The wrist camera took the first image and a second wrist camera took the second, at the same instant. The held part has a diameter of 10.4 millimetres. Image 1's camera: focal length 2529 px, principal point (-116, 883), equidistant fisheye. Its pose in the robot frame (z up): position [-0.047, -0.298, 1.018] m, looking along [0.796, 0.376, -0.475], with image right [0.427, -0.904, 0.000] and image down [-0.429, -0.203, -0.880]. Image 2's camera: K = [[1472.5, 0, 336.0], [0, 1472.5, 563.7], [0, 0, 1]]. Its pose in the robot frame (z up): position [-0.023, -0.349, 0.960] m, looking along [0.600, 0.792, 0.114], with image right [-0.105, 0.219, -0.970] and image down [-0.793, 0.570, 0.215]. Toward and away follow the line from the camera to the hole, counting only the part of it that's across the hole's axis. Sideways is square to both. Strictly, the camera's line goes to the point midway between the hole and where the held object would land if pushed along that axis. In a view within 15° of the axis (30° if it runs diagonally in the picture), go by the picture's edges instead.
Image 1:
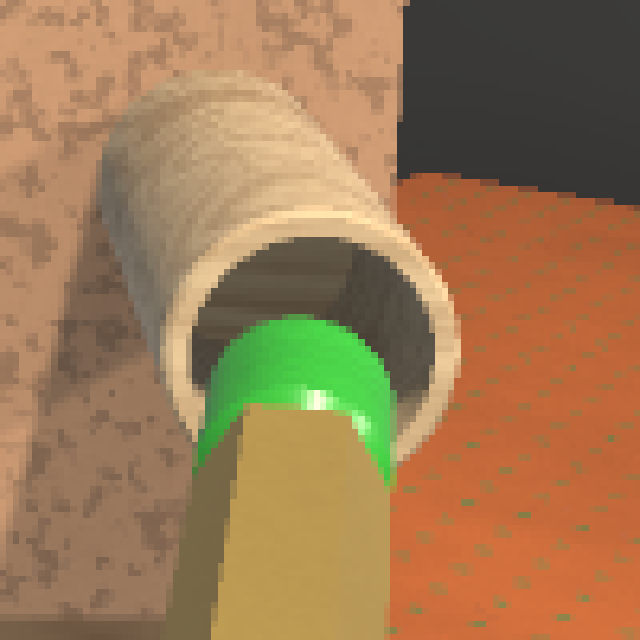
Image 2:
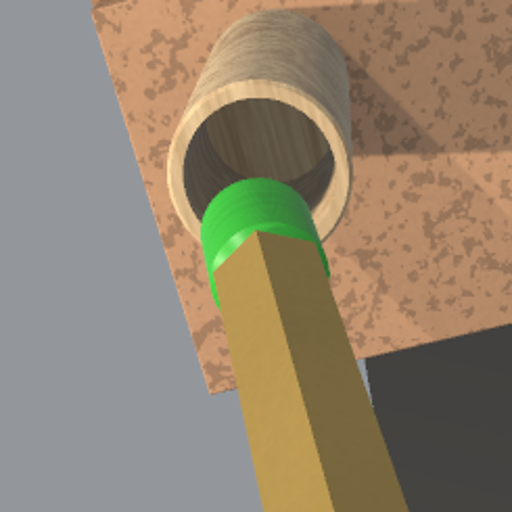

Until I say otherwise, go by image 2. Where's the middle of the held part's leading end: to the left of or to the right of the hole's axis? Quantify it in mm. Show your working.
Leading end at (256, 227), hole at (259, 176)
Gap along the axis ≈ 9.8 mm
Pushed straight in, it lands at (260, 200)
Its miss has a component of 0.3 px right
Scale that way ≈ 10.25 px/mm
Offset = 0.3 / 10.25 = 0.0 mm
Answer: 0.0 mm

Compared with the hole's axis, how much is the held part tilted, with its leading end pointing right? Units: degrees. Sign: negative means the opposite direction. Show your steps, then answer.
Leading end at (256, 227)
30 mm back along its center line: (301, 391)
If it were straight, that would be at (237, 338)
The difference has a component of 63.0 px right
At about 13.33 px/mm, that's 63.0 / 13.33 = 4.7 mm
Its tail end leans asin(4.7 / 30) = 9° that way, so its leading end points left
Answer: -9

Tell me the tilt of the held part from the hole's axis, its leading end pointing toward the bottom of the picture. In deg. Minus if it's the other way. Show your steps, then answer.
Leading end at (256, 227)
30 mm back along its center line: (301, 391)
If it were straight, that would be at (237, 338)
The difference has a component of 57.1 px toward the bottom of the picture
At about 12.59 px/mm, that's 57.1 / 12.59 = 4.5 mm
Its tail end leans asin(4.5 / 30) = 9° that way, so its leading end points toward the top of the picture
Answer: -9

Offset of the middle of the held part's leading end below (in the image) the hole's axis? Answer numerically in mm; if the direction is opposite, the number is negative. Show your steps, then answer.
Leading end at (256, 227), hole at (259, 176)
Gap along the axis ≈ 9.8 mm
Pushed straight in, it lands at (260, 200)
Its miss has a component of 23.8 px toward the bottom of the picture
Scale that way ≈ 10.27 px/mm
Offset = 23.8 / 10.27 = 2.3 mm
Answer: 2.3
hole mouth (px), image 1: (312, 357)
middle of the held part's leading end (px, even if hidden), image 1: (300, 397)
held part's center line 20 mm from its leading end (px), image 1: (283, 560)
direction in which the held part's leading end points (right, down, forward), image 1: [0.18, -0.57, 0.80]
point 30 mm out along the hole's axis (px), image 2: (242, 268)
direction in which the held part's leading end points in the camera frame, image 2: [-0.16, -0.60, 0.79]
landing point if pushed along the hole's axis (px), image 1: (275, 347)

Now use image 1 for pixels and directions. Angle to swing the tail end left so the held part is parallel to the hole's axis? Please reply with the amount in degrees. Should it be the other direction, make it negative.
-13

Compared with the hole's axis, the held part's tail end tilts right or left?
left

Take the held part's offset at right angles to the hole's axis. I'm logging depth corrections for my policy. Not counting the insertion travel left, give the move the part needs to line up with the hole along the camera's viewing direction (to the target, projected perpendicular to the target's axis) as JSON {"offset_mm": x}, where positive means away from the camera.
{"offset_mm": 1.6}

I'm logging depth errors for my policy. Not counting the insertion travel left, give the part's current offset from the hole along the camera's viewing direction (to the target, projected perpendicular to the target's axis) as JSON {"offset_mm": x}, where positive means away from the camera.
{"offset_mm": -1.6}
